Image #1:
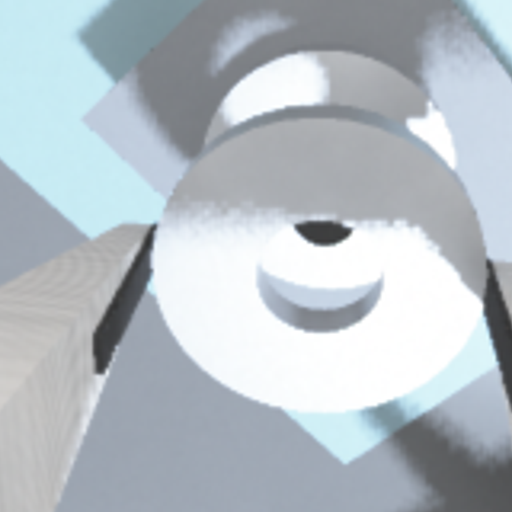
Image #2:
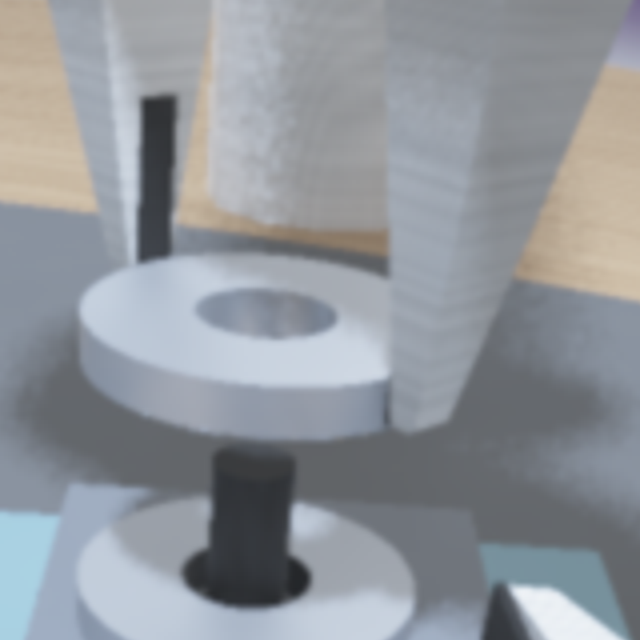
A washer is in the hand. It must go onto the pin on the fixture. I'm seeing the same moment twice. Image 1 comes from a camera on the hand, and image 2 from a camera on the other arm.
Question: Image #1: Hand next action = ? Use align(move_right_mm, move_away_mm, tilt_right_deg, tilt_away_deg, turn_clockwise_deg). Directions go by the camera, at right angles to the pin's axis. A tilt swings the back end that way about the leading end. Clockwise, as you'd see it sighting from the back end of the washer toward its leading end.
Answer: align(-0.2, 0.1, 0, 0, 0)
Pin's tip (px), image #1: (324,217)
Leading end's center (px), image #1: (322,256)
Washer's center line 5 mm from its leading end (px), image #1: (320,274)
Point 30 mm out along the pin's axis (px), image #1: (314,323)
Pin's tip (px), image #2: (254,460)
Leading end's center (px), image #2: (262,362)
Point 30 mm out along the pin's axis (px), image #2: (270,225)
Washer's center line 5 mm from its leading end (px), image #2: (265,322)
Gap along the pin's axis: 13 mm
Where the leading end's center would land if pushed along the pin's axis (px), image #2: (256,461)
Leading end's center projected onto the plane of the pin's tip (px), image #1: (325,217)
